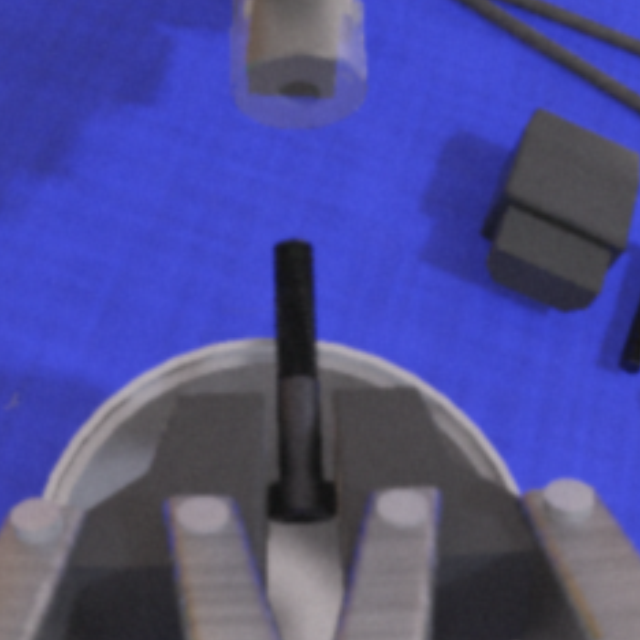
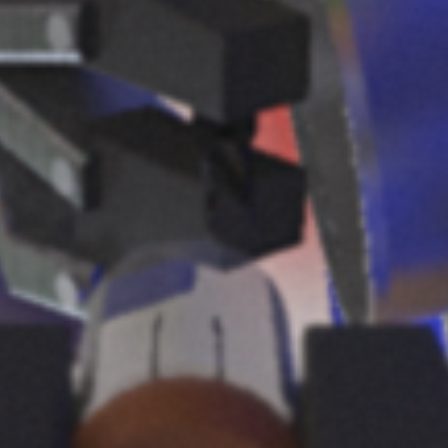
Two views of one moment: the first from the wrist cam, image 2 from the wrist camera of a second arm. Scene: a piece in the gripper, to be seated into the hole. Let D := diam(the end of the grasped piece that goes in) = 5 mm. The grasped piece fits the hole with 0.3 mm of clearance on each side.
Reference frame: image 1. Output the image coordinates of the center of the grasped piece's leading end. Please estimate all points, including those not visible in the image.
(293, 246)
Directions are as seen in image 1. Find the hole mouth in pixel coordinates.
(299, 94)
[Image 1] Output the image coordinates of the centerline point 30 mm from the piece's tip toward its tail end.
(302, 502)
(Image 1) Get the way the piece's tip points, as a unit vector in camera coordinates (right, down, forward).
[-0.04, -0.91, 0.41]
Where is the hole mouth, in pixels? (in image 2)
(187, 330)
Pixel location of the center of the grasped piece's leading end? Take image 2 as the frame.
(231, 225)
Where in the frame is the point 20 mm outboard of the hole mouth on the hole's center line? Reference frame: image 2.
(187, 232)
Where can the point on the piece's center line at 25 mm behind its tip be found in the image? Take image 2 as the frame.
(225, 134)
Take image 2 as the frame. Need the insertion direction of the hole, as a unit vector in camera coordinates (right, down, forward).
[0.00, 0.33, -0.94]
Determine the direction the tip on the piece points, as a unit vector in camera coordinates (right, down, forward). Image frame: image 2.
[0.00, 0.33, -0.94]
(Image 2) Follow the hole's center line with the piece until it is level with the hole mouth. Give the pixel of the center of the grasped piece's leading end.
(238, 316)
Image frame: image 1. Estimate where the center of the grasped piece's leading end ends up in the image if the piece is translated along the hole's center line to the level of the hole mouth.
(288, 113)
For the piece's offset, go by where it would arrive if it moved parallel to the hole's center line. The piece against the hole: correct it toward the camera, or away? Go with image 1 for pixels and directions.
toward the camera
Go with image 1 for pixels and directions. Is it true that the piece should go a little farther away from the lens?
No
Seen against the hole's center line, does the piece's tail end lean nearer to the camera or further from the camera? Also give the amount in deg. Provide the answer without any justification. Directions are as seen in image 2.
0°
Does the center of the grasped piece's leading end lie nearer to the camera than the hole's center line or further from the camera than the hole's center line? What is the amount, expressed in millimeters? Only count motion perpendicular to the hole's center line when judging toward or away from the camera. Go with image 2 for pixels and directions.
nearer, 1 mm
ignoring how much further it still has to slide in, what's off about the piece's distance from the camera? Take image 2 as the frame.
it's too close
